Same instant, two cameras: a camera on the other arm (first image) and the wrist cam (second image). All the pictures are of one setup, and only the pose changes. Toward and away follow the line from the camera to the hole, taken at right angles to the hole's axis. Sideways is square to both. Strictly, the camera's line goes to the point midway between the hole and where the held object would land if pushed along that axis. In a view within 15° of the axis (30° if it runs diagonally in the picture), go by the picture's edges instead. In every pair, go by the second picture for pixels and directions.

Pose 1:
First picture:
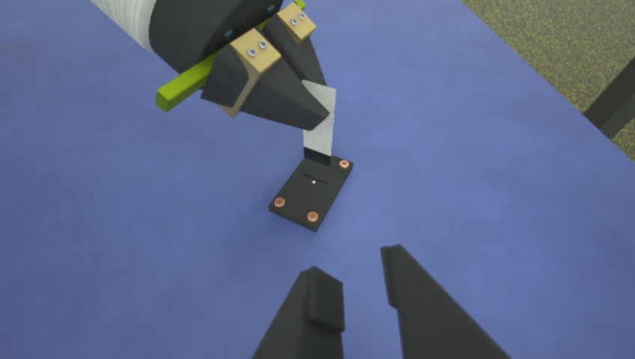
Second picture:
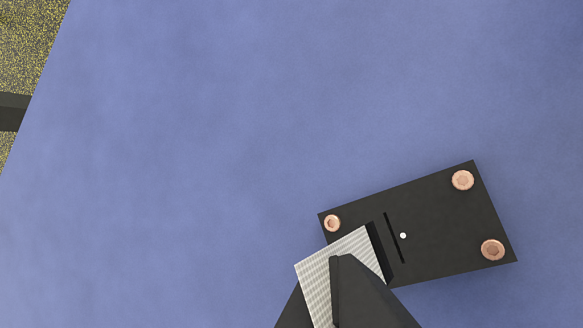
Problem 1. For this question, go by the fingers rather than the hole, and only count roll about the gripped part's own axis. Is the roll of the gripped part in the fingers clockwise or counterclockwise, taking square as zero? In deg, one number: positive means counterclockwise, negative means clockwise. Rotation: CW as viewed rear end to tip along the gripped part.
0.0

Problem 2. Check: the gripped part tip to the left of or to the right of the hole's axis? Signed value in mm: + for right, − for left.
0.0

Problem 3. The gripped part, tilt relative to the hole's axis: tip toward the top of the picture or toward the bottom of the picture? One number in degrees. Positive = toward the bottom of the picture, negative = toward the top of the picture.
0.0

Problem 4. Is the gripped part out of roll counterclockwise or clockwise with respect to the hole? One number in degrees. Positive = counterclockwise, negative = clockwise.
0.0

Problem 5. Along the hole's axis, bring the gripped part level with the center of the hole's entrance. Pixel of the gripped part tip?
x=393, y=238

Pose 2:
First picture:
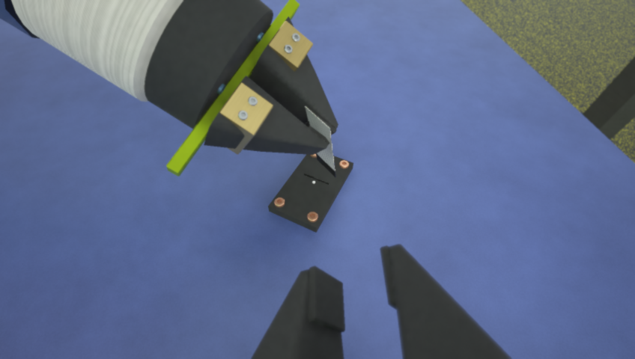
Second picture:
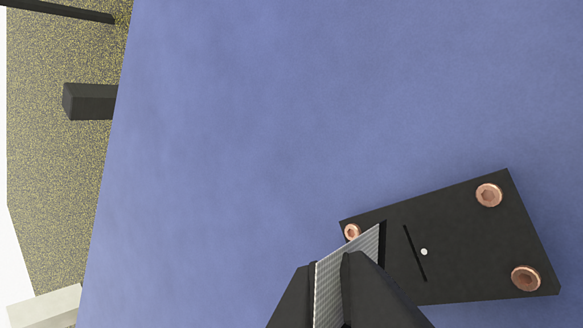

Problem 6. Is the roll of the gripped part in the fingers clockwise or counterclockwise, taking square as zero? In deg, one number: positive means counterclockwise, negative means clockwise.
-23.7

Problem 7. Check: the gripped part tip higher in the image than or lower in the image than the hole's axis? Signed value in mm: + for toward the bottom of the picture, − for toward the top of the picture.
-6.5

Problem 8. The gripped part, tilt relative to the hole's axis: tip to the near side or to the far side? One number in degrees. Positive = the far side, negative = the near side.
16.2

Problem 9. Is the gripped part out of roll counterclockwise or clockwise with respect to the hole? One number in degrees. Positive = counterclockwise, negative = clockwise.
-23.7

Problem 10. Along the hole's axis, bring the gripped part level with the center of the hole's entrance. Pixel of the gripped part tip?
x=399, y=239

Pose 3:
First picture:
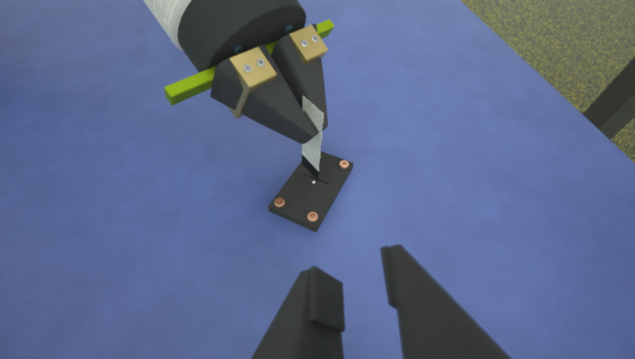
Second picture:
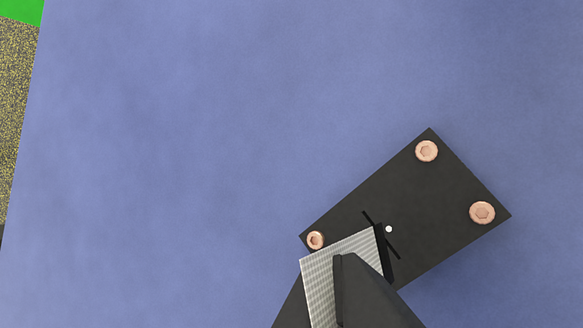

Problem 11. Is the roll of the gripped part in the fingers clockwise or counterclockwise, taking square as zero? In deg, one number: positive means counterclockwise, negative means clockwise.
-8.1

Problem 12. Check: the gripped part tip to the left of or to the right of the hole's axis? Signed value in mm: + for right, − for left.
3.3

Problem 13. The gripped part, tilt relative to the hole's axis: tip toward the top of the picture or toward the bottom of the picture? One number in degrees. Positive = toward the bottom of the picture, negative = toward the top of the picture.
1.8

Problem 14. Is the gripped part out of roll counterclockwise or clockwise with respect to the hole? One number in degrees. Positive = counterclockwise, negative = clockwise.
-26.7

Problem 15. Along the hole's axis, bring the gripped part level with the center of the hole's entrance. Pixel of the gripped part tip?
x=390, y=248

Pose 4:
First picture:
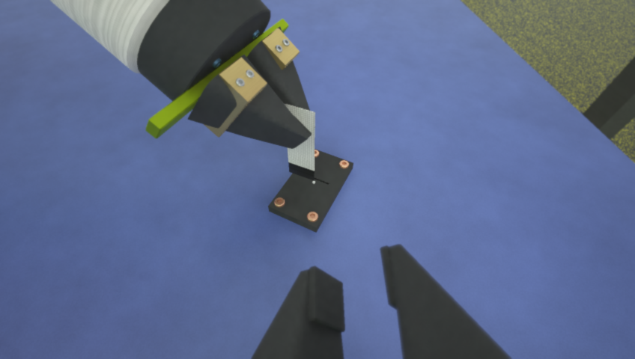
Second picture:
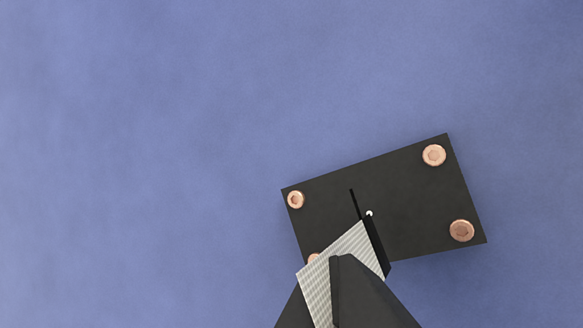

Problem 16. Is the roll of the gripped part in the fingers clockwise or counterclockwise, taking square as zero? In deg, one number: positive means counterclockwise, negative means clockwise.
0.0

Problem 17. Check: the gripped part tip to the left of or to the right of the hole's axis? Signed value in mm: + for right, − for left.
7.8

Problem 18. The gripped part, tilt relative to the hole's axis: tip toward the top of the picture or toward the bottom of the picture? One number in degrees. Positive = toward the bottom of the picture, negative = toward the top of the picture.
0.0

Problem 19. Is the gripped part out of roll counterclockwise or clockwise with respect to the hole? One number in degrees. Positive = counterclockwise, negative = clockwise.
2.8

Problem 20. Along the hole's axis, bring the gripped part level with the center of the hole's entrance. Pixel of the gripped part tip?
x=382, y=237

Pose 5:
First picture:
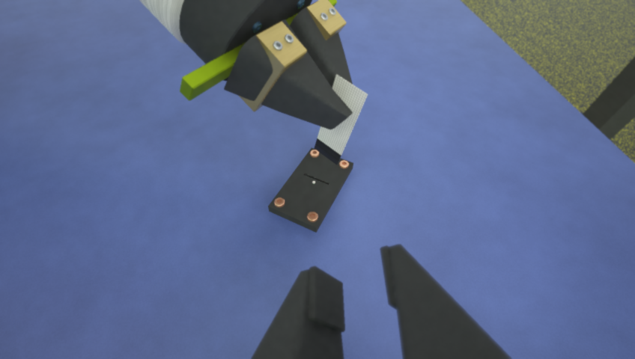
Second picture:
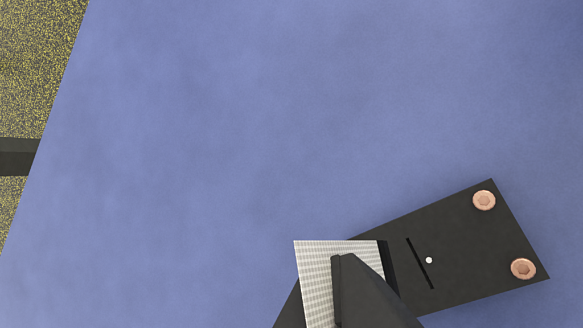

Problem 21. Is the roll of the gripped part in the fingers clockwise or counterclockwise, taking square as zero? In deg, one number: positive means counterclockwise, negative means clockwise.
-4.5

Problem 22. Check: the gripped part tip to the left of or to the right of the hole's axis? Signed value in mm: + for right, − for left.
-5.0

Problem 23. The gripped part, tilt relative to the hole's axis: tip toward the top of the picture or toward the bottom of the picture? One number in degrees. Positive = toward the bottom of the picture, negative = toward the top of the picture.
10.5

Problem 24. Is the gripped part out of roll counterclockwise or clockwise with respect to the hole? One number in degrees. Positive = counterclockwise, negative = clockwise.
-10.2

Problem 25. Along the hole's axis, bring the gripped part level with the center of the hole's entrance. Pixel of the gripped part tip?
x=405, y=254
